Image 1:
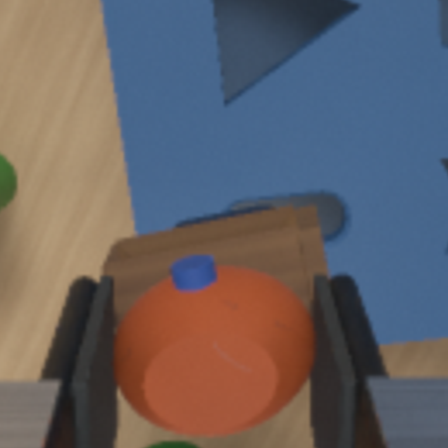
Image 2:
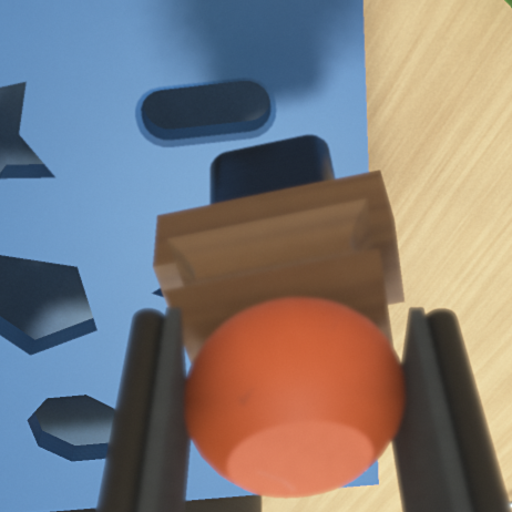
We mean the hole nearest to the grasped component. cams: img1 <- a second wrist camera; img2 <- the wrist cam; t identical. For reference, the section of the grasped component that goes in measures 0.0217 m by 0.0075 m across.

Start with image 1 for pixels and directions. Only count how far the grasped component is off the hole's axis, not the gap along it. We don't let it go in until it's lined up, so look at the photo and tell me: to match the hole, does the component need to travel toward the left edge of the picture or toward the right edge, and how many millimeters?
Toward the right edge, 12 mm
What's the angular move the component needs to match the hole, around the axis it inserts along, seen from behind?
6 degrees clockwise
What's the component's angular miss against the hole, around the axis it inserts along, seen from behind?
6 degrees counterclockwise
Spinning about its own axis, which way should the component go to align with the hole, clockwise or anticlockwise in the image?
It should go clockwise.
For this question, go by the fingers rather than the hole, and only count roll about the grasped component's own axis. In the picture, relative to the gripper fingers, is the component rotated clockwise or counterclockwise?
It's rotated counterclockwise.
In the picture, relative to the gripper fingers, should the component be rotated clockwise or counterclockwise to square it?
It should be rotated clockwise.
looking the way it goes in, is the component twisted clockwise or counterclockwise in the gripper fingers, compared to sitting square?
counterclockwise
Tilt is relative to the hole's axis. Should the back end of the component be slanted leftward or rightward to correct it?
It should be slanted rightward.
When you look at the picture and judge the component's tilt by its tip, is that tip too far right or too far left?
The tip is too far right.
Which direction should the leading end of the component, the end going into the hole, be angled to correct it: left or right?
left
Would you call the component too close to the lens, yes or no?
Yes
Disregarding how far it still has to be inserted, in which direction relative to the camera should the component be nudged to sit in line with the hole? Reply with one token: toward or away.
away
